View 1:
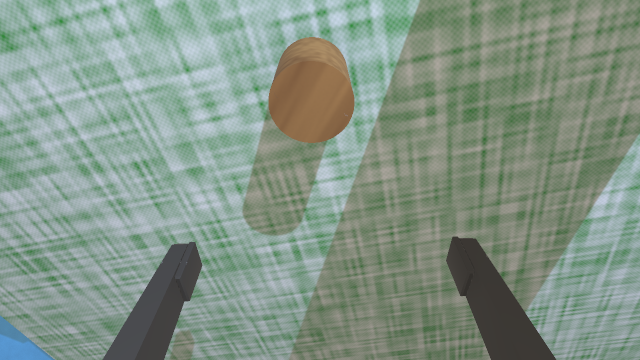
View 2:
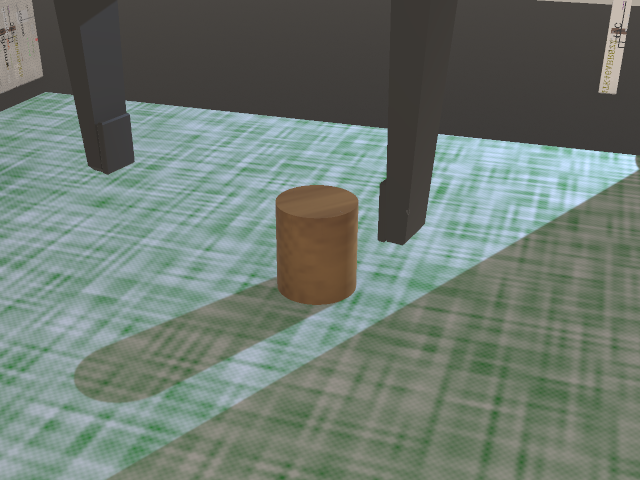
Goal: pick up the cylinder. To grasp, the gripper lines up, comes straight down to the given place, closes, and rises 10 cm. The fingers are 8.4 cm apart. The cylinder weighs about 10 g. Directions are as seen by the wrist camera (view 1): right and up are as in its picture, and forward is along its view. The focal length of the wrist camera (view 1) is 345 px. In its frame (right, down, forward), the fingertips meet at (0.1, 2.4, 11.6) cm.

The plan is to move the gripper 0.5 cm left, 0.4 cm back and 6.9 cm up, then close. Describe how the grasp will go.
It slips out as the fingers close.

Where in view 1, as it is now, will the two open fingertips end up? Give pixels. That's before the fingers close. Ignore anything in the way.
(179, 43) and (438, 37)

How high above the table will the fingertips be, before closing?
1.3 cm

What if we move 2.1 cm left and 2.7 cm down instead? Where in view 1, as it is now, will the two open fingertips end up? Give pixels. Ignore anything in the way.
(137, 334) and (386, 329)

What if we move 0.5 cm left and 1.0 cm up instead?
(185, 224) and (434, 219)

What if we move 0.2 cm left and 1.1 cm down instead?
(192, 285) and (441, 280)

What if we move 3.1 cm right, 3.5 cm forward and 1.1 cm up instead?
(297, 211) and (489, 207)

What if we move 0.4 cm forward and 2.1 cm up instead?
(203, 190) and (444, 185)

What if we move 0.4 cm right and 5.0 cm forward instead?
(243, 231) and (418, 227)

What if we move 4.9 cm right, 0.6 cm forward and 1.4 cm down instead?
(342, 289) and (579, 284)
